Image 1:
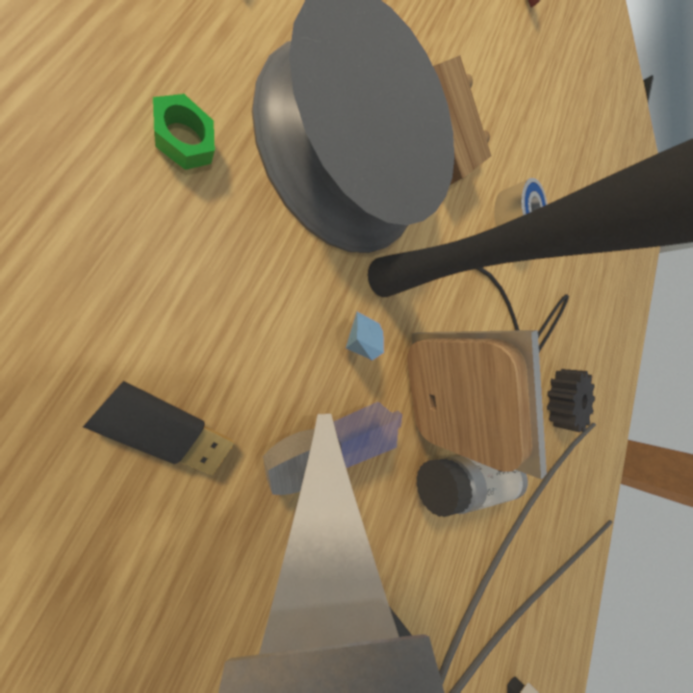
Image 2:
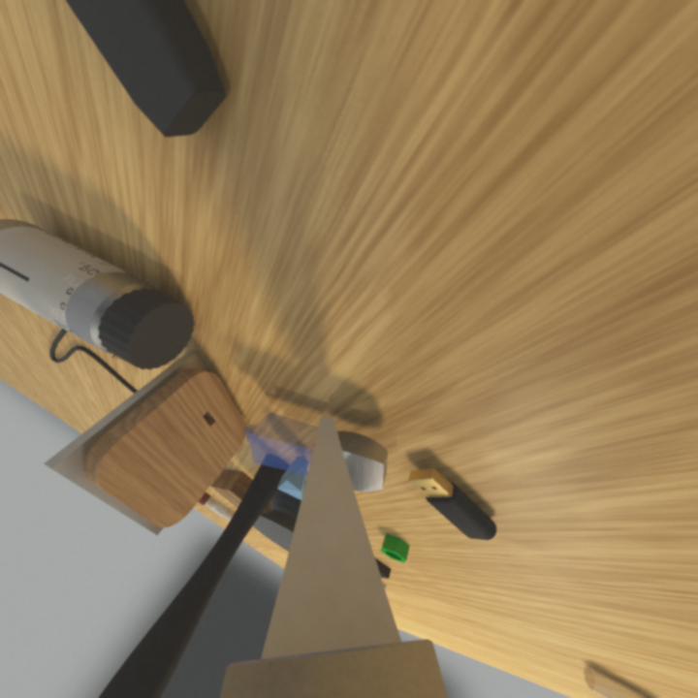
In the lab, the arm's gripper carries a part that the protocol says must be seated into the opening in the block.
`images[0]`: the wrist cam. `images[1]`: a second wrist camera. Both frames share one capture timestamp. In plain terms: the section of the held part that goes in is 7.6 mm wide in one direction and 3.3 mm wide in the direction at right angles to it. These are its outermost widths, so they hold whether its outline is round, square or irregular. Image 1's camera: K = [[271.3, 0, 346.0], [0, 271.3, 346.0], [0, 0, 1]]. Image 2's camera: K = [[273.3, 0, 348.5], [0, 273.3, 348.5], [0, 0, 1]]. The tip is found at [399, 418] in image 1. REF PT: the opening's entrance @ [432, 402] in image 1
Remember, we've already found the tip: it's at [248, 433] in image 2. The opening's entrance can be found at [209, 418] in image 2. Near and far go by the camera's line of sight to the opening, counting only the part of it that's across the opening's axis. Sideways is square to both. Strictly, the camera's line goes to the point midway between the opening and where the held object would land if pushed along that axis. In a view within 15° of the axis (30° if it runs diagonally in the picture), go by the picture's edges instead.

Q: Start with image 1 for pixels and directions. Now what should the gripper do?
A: Swing the part's back end 2° toward the bottom of the picture and 4° toward the viewer, pivoting on its tip. Roll it 18° anticlockwise, as seen from its back end. Then guide it straight in.
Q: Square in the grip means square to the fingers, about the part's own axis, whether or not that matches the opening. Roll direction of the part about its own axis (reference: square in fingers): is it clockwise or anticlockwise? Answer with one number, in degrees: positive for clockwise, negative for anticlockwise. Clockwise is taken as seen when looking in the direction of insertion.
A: 0
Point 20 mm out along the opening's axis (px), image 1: [404, 416]
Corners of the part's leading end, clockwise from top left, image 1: [397, 410], [402, 413], [401, 427], [396, 423]
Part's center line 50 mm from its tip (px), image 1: [296, 463]
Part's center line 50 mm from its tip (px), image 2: [357, 462]
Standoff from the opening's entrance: 23.3 mm
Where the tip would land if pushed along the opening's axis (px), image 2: [209, 418]
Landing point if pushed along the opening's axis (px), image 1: [432, 402]
